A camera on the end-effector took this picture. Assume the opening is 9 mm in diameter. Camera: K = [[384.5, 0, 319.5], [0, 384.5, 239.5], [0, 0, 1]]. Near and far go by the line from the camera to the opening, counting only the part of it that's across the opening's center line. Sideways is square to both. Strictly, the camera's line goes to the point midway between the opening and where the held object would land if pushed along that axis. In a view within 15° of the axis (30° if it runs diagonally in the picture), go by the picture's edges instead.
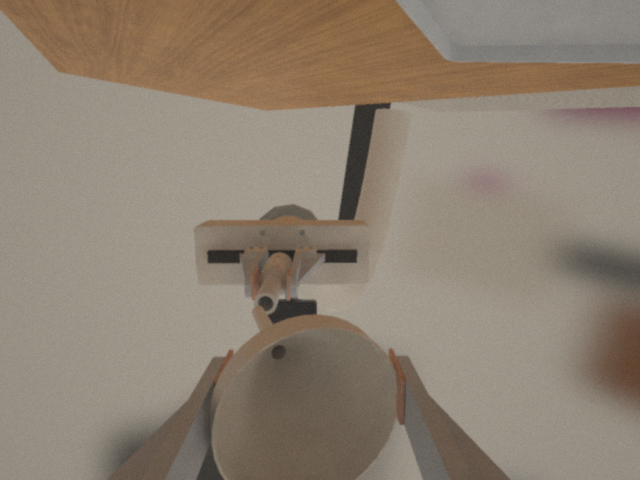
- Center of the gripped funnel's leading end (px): [257, 311]
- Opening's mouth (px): [265, 303]
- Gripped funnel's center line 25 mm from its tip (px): [267, 330]
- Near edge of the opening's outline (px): [268, 296]
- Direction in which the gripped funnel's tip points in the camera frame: [-0.33, -0.18, 0.93]
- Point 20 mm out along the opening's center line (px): [260, 317]
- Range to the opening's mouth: 22.3 cm
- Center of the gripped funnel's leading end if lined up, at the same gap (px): [262, 310]
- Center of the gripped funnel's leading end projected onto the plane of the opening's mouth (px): [260, 304]

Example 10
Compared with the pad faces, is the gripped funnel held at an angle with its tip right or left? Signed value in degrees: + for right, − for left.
-19

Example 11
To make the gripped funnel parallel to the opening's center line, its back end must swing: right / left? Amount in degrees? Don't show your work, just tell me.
18 degrees left

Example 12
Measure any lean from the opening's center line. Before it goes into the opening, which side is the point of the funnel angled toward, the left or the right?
It's angled toward the left.

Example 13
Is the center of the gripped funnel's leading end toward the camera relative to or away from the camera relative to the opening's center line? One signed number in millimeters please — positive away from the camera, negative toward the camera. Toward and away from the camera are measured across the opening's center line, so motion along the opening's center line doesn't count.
1
